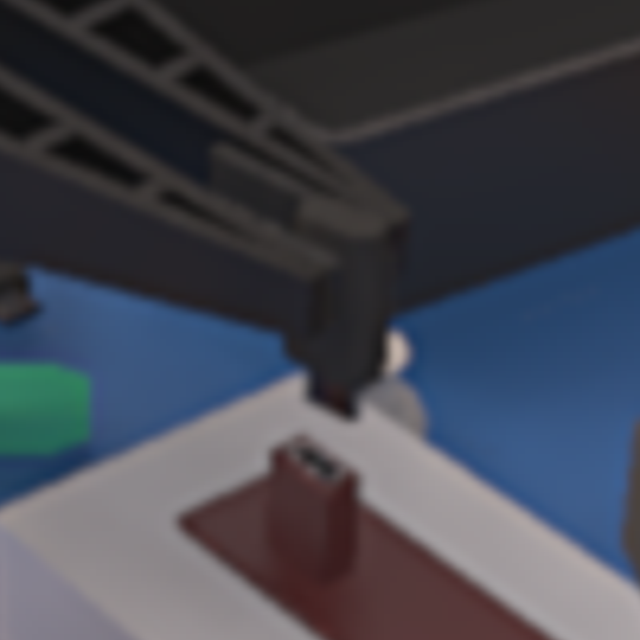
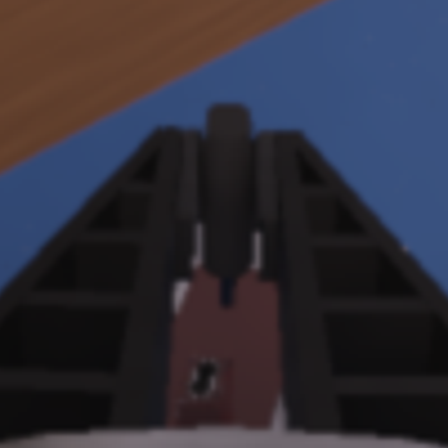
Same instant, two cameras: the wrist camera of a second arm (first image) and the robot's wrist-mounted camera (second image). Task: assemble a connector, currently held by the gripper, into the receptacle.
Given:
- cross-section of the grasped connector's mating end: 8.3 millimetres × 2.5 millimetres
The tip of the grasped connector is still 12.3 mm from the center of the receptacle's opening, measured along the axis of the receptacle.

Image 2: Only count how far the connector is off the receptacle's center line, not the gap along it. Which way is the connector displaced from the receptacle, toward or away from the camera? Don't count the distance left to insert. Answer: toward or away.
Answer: away
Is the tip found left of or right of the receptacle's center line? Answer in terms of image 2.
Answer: right
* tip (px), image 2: [227, 293]
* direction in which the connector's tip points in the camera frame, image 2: [-0.06, 0.92, 0.39]
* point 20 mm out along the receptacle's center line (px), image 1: [321, 333]
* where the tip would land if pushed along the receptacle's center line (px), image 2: [227, 359]
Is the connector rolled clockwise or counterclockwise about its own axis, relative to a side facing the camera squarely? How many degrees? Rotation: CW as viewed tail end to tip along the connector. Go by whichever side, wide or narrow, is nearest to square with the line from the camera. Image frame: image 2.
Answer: Hard to tell from this view: somewhere between 15° clockwise and 16° counterclockwise. A closer look or another angle would help.
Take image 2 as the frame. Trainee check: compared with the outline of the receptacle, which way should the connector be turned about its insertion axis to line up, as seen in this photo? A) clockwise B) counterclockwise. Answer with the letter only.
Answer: A
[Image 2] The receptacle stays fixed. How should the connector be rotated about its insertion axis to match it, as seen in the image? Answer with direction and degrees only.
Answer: clockwise 11 degrees
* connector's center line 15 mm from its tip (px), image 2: [227, 205]
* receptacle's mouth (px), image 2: [204, 378]
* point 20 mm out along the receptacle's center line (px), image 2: [202, 266]
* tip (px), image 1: [332, 409]
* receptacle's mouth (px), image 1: [315, 460]
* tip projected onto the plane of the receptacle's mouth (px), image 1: [327, 487]
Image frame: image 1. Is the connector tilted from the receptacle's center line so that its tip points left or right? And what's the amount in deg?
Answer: 0°
